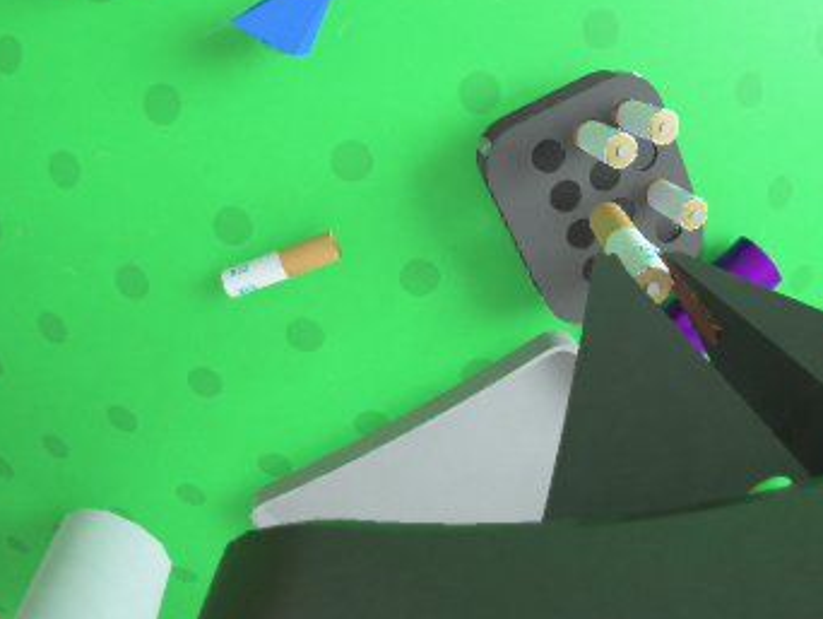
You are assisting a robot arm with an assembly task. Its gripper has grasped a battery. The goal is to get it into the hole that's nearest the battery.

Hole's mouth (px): (565, 196)
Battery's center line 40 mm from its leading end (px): (646, 279)
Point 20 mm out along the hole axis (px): (586, 214)
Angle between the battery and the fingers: 0°
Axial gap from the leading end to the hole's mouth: 26.9 mm
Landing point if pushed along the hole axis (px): (576, 194)

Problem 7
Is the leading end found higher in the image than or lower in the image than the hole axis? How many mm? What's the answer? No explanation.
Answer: Higher, 0.5 mm

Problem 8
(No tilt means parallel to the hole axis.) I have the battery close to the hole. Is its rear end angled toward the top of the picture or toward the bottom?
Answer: Bottom

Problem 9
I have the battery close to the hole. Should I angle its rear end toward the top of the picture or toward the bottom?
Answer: Top
